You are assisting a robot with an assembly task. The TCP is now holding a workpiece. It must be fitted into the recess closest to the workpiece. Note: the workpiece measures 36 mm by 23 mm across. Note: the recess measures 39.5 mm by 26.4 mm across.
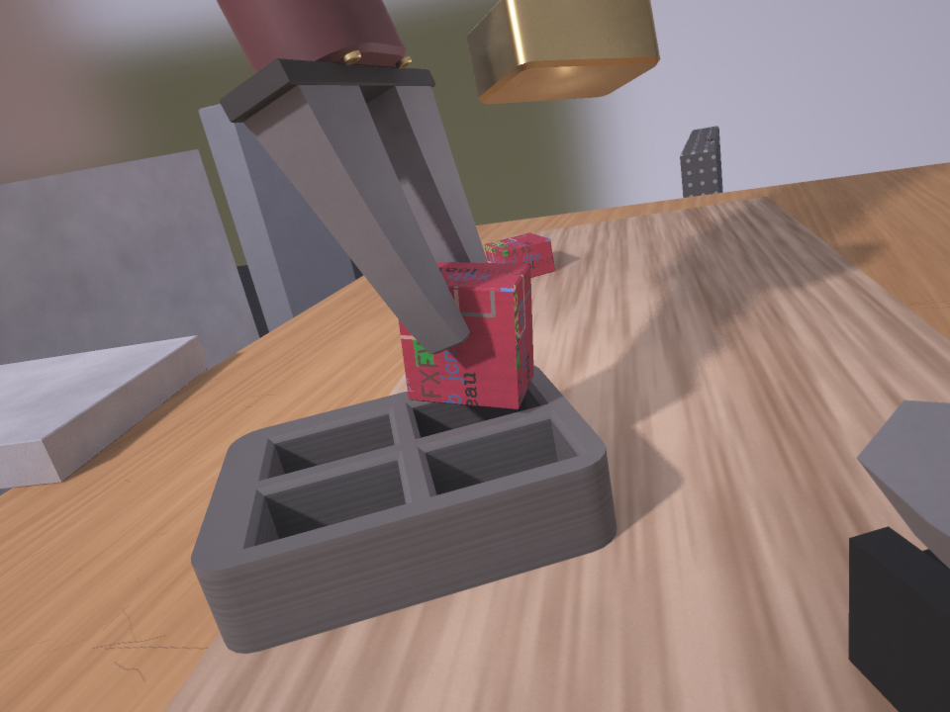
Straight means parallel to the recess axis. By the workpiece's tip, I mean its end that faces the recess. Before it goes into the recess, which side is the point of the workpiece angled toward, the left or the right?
It's angled toward the left.
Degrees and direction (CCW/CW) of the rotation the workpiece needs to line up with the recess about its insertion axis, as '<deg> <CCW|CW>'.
29 CCW
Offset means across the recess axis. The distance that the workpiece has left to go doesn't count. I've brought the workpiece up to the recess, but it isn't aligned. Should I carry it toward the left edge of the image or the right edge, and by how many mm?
The left edge, 0.8 mm
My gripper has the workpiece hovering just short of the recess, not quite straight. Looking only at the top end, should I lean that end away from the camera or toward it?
Away from the camera.
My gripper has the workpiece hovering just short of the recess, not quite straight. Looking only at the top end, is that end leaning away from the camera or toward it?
Toward the camera.
